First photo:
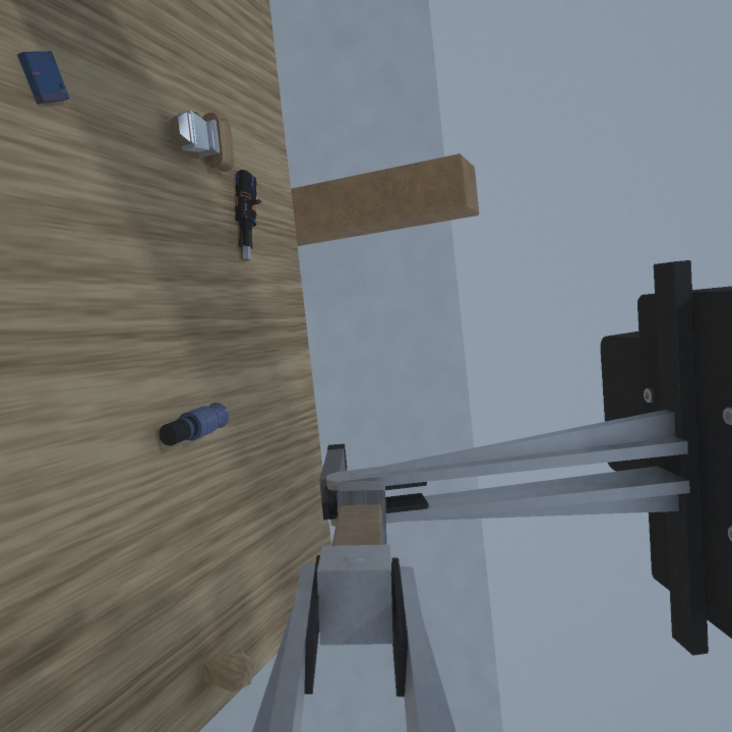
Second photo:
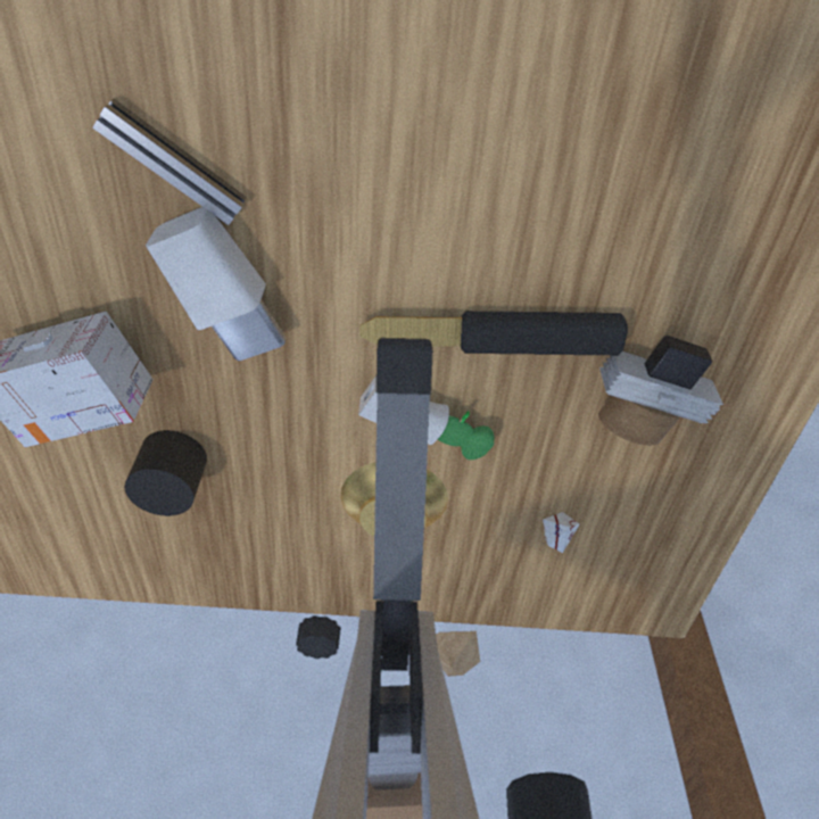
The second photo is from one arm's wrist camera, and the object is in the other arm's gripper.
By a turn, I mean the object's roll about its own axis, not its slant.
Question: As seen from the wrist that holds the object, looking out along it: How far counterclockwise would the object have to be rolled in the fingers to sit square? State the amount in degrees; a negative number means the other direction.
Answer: -4

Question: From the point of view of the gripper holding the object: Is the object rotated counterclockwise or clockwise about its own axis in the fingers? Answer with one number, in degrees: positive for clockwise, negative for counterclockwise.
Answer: -4

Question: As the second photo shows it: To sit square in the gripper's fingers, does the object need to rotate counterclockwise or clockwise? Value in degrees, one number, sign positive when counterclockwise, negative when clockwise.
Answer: 4
